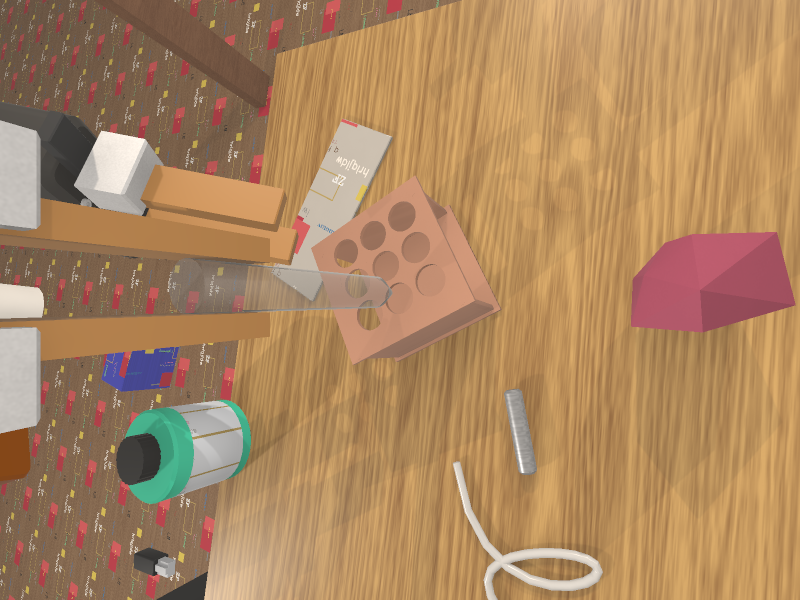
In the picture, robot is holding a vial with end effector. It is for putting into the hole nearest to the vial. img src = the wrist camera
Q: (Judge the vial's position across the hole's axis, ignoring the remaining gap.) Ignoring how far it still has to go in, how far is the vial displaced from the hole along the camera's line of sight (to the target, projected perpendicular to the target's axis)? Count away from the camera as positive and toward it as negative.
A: +2.0 mm

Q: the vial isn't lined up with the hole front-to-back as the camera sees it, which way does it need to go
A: forward, toward the camera

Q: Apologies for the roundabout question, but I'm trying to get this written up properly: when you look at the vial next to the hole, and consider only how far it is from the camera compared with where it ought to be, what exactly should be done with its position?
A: Move it closer to the camera

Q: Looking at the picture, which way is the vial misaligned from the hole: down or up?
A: Up

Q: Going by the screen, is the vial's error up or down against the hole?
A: The error is up on the screen.

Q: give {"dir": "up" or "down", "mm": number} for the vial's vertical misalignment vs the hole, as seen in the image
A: {"dir": "up", "mm": 1.7}

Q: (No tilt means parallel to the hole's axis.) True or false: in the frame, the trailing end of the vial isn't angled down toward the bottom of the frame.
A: False

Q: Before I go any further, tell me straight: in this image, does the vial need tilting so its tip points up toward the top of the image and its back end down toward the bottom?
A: No
